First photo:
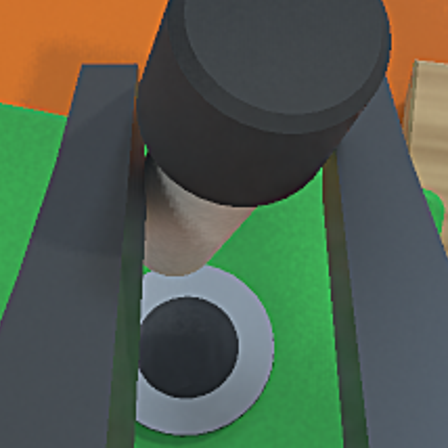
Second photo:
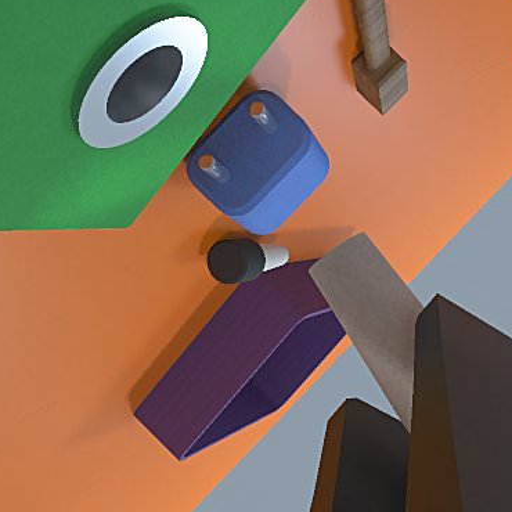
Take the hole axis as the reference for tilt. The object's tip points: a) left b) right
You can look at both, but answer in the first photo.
a
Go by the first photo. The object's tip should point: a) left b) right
b
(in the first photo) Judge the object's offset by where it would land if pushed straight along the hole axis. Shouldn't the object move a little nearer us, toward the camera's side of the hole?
Yes
